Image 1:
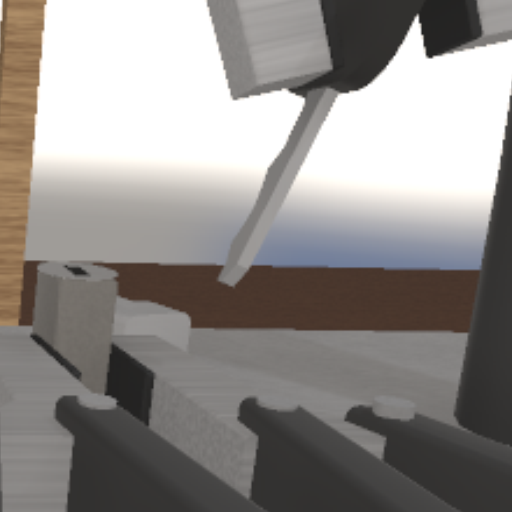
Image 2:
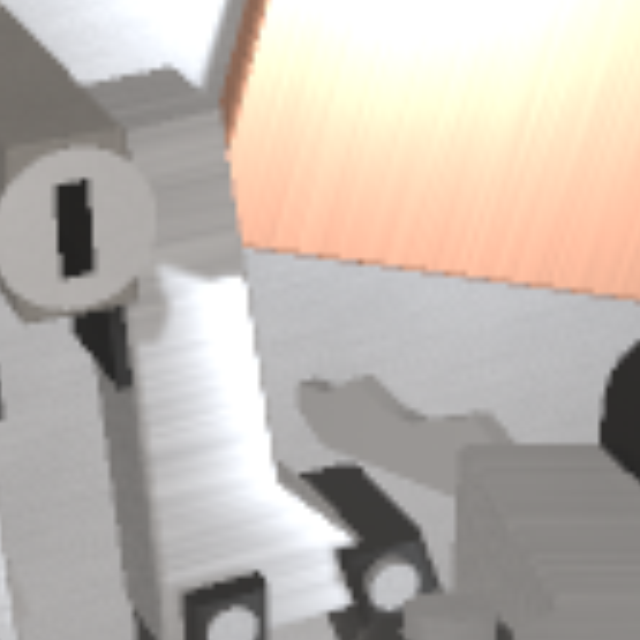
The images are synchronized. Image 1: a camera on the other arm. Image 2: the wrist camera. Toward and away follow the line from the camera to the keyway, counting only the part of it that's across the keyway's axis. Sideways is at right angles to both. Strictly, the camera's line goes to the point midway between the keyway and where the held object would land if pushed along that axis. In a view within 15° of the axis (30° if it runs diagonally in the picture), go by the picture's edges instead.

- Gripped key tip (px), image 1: (225, 283)
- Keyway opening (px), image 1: (77, 270)
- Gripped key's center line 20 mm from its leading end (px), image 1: (290, 155)
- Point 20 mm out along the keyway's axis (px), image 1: (90, 145)
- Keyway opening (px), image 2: (74, 229)
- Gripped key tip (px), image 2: (306, 392)
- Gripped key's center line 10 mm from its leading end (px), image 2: (399, 427)
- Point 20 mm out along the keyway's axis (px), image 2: (166, 341)
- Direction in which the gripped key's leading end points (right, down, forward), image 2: [-0.65, -0.27, 0.71]
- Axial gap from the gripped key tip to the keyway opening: 2.2 mm
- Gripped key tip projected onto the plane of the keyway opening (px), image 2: (295, 380)
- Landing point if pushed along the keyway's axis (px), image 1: (222, 298)
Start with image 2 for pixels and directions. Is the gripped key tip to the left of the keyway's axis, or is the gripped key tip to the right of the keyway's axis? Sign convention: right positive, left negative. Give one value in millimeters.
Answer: 5.1
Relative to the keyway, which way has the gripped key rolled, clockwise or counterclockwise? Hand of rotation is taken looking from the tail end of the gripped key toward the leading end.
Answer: Clockwise
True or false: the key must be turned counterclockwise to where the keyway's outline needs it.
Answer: True
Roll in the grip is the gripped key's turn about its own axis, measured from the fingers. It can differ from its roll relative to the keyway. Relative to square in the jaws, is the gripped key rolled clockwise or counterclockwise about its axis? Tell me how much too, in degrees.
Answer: 1 degree counterclockwise
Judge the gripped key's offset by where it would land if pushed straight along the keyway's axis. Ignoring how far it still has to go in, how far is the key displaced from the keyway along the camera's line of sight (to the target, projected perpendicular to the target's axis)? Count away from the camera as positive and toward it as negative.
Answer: +22.7 mm
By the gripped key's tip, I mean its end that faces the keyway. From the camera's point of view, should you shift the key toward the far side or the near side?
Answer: The near side
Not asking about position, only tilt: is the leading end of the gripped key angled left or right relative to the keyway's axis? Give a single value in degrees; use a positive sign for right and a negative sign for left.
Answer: -20
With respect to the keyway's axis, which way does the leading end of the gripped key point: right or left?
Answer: Left
